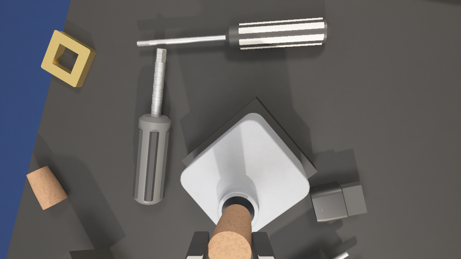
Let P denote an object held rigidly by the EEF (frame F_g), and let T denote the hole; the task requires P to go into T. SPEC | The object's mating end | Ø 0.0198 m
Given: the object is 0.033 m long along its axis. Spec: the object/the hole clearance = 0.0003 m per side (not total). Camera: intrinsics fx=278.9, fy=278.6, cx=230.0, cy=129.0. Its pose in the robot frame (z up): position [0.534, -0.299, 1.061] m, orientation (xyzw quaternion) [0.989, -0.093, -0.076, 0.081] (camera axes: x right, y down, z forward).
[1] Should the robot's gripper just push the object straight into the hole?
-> Yes. It's lined up and straight, so push it straight in.

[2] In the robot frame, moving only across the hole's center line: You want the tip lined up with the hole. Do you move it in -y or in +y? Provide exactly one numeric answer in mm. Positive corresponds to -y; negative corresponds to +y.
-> -0.2

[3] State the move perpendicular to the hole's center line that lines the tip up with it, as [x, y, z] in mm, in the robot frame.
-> [0.0, 0.2, 0.0]
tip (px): (236, 217)
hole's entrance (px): (237, 211)
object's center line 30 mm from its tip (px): (230, 247)
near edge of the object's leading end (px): (239, 204)
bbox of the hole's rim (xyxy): [221, 196, 254, 227]
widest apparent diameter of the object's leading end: 29 px
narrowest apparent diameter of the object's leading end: 26 px
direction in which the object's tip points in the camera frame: [0.13, -0.18, 0.98]
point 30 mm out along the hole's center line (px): (231, 239)
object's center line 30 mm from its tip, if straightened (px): (229, 247)
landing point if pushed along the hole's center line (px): (238, 212)
